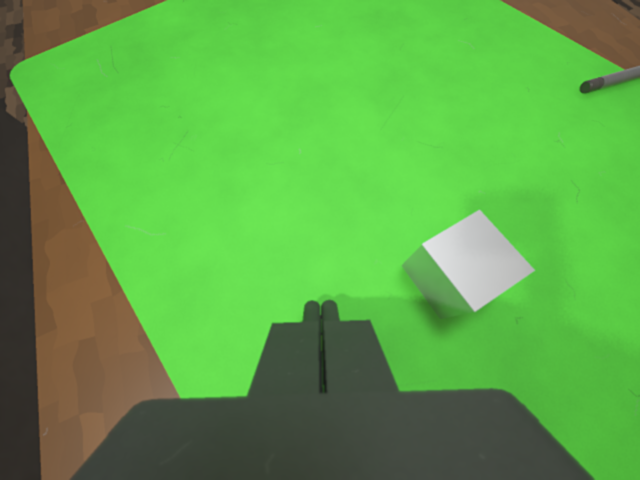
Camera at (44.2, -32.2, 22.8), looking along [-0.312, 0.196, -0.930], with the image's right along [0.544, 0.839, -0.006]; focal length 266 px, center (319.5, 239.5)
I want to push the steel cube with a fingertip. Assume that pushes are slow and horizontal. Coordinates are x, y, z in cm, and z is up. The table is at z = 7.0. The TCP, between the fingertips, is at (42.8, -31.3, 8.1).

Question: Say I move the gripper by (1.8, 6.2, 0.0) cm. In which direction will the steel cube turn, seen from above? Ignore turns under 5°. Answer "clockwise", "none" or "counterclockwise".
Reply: none

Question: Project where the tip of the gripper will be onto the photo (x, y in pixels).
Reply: (430, 278)

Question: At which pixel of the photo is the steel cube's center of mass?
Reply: (458, 267)

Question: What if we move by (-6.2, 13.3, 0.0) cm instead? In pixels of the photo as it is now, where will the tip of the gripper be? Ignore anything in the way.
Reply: (430, 132)
